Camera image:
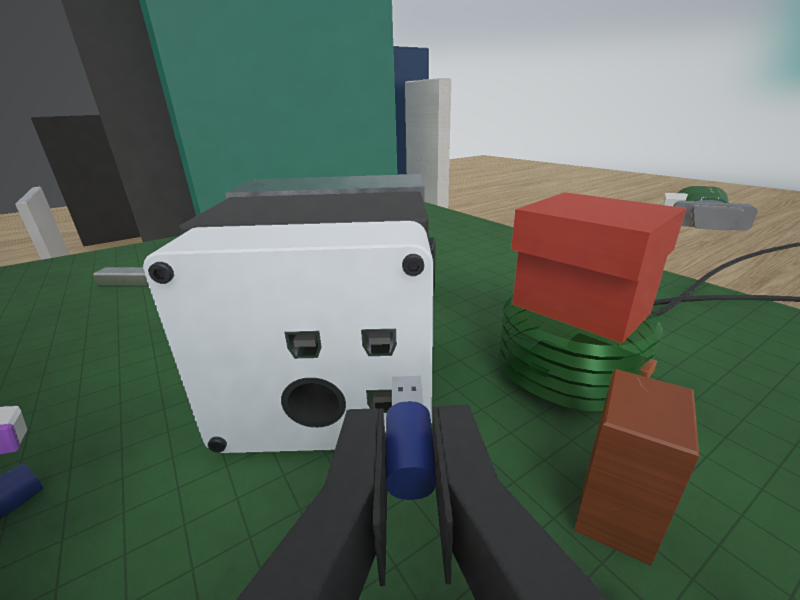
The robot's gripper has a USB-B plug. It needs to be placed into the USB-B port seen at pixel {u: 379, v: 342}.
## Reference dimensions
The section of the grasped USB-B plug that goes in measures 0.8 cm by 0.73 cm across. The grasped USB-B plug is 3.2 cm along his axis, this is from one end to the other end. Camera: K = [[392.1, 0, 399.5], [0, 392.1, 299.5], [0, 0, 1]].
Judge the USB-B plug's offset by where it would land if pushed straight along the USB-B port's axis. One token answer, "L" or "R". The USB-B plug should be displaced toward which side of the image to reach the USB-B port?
L
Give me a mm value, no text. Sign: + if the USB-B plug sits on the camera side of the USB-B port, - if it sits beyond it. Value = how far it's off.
-6.5
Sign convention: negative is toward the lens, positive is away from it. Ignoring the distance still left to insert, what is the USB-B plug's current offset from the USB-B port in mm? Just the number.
6.5
